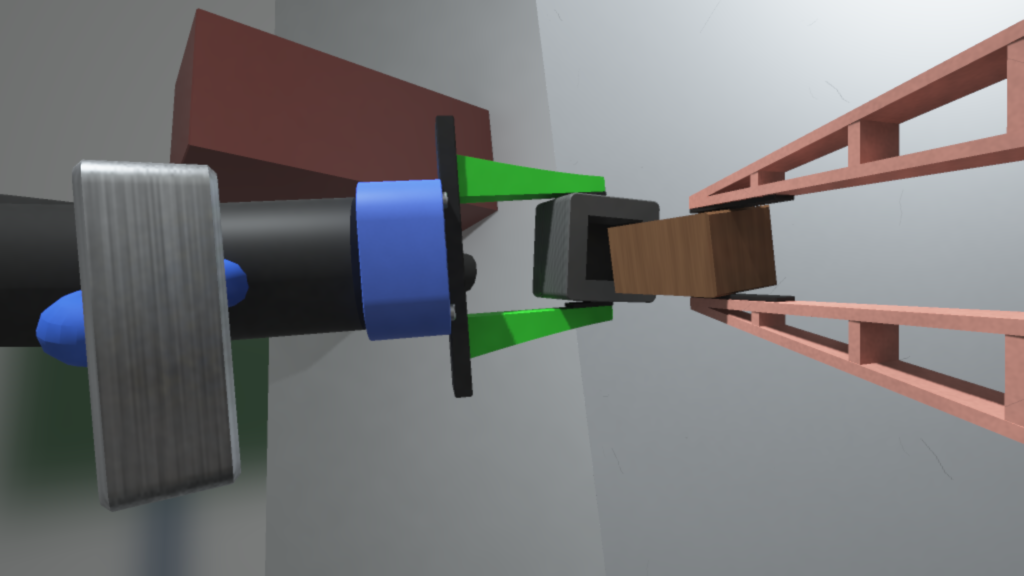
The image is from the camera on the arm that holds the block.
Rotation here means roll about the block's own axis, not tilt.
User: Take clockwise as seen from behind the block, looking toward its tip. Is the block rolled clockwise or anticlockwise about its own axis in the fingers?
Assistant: anticlockwise
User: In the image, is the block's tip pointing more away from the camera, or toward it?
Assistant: away
